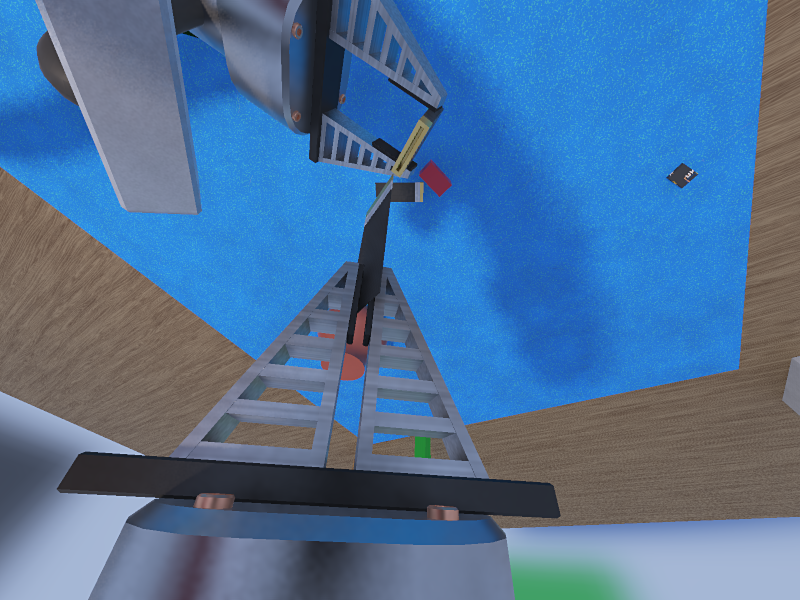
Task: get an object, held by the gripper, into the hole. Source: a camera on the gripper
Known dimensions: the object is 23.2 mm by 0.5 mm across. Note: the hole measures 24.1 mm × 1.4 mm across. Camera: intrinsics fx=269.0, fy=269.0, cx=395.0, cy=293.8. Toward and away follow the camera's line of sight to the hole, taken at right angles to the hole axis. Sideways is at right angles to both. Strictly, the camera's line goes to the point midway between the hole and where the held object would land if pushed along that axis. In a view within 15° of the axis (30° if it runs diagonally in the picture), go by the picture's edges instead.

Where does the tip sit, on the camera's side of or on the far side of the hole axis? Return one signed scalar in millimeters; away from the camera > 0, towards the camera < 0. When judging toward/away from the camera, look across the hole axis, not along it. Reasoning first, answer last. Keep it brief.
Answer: Tip at (379, 194), hole at (408, 151)
Gap along the axis ≈ 25.6 mm
Pushed straight in, it lands at (400, 166)
Its miss has a component of 16.8 px away from the camera
Scale that way ≈ 1.91 px/mm
Offset = 16.8 / 1.91 = 8.8 mm
=> 8.8

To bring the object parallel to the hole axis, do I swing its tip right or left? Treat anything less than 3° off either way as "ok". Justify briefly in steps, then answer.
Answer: Tip at (379, 194)
50 mm back along its center line: (364, 288)
If it were straight, that would be at (317, 275)
The difference has a component of 44.2 px right
At about 3.06 px/mm, that's 44.2 / 3.06 = 14.4 mm
Its back end leans asin(14.4 / 50) = 17° that way, so its tip points left
=> right

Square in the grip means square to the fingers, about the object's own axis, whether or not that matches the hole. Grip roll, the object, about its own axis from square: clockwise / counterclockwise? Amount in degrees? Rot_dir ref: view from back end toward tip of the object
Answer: clockwise, 22°

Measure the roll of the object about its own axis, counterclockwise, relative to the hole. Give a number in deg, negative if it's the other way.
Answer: -5

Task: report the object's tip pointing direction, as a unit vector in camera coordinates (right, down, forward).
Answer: [0.06, -0.83, 0.56]

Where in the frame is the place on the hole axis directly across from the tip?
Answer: (386, 178)
